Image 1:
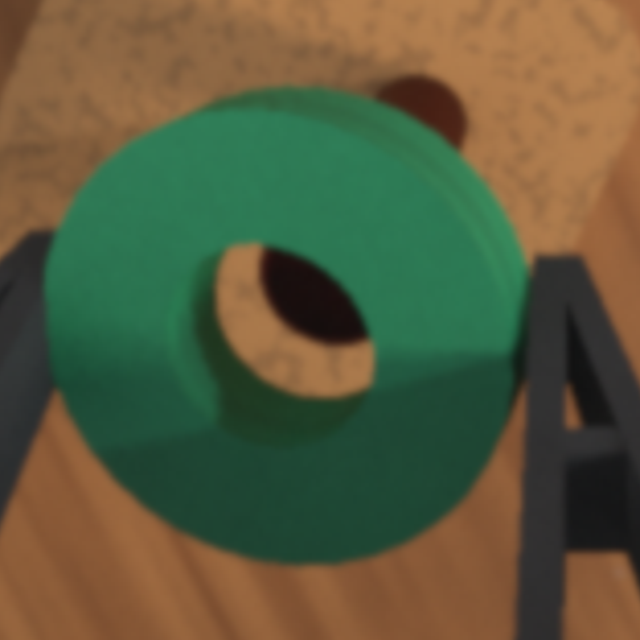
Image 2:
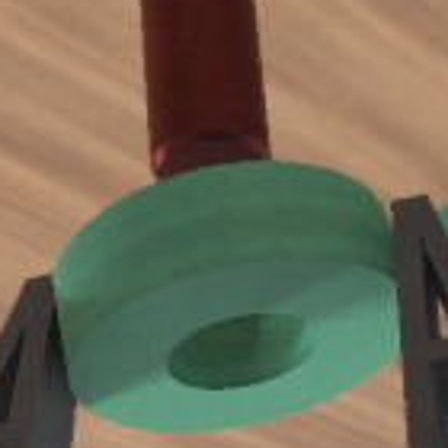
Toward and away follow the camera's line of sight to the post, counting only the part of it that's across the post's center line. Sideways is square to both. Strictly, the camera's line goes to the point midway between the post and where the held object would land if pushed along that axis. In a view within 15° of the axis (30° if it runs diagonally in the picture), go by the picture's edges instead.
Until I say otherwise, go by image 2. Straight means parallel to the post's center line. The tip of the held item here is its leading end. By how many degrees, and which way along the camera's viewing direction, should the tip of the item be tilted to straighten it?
2° toward the camera
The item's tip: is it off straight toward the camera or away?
Away, by 2°.
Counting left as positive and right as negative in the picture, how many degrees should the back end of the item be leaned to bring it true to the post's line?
7°
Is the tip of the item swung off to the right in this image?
No.
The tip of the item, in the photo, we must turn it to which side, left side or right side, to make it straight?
right
